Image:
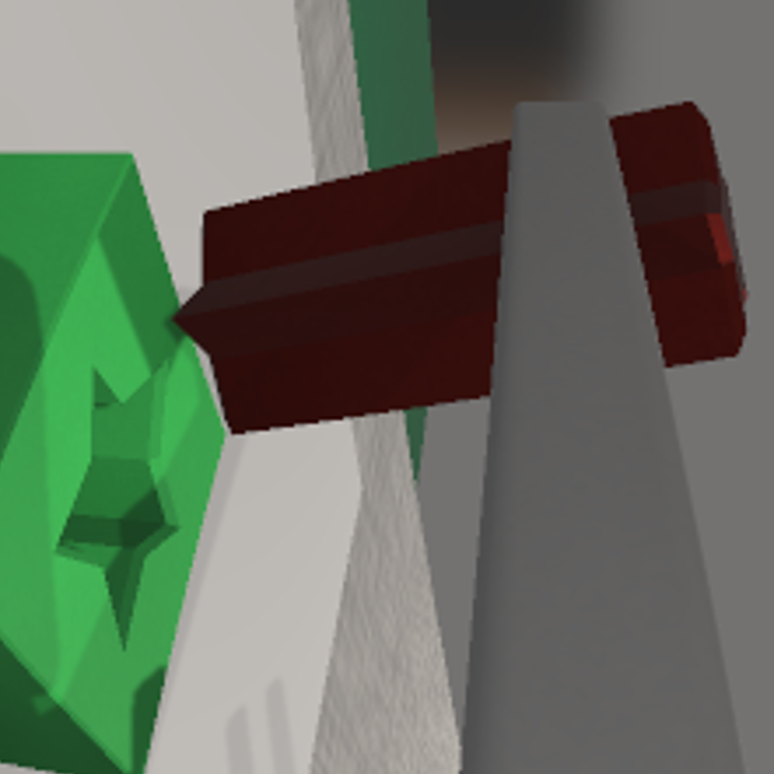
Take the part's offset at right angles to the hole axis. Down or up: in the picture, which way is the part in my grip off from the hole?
up
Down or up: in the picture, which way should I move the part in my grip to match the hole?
down
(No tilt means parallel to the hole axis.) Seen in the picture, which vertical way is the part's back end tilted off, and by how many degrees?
Up, 10°
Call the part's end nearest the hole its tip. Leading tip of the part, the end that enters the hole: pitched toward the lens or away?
Away
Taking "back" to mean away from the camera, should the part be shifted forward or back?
forward
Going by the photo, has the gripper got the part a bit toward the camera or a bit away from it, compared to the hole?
A bit away from the camera, 17.5 mm.
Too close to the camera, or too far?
Too far.
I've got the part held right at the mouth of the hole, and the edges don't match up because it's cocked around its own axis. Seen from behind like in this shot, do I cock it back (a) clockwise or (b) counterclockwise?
b
